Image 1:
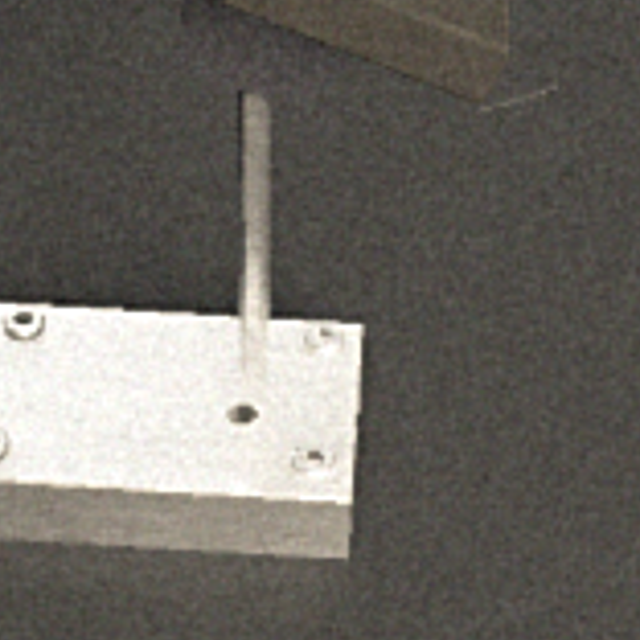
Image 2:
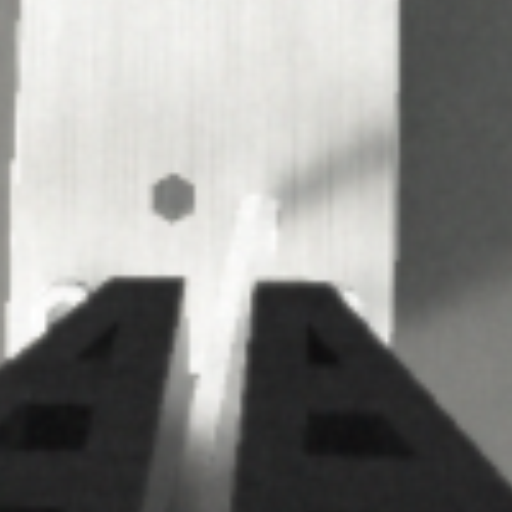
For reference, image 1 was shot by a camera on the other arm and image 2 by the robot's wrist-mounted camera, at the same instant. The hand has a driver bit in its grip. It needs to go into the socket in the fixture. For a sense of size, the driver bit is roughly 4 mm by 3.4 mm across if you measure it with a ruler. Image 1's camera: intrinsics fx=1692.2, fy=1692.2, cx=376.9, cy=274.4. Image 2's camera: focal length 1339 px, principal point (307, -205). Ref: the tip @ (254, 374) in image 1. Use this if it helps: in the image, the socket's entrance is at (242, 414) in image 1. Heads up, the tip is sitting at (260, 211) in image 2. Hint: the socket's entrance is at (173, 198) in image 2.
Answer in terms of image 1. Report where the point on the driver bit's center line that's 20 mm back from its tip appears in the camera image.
(254, 266)
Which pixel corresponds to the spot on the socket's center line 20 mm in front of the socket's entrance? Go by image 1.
(240, 306)
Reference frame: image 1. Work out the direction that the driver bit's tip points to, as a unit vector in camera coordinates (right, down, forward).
[-0.04, 0.77, 0.64]
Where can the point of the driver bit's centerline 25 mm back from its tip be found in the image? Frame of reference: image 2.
(246, 289)
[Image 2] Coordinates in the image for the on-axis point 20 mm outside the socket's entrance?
(146, 255)
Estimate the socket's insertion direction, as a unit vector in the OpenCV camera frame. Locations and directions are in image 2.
[0.01, 0.08, 1.00]
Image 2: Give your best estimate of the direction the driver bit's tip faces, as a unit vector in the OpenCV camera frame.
[0.01, 0.08, 1.00]
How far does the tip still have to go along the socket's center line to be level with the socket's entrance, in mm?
0.2 mm
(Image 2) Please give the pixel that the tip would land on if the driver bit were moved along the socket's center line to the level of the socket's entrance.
(260, 210)
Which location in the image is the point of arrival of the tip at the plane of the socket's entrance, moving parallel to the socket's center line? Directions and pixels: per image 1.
(254, 374)
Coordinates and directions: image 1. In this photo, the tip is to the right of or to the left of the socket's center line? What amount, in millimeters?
1.8 mm right
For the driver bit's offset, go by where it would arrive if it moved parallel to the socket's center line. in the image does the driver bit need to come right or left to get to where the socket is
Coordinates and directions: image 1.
left
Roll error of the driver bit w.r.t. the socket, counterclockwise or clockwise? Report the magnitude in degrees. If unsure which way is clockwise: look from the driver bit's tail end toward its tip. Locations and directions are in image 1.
Unclear from this view: probably between 22° clockwise and 6° counterclockwise. I'd look again from closer, or from another side.
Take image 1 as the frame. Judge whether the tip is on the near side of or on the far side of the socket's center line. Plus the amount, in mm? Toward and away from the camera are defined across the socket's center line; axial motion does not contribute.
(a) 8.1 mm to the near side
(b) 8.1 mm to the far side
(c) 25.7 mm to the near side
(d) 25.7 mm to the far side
b
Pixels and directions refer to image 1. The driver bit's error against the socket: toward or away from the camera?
Away
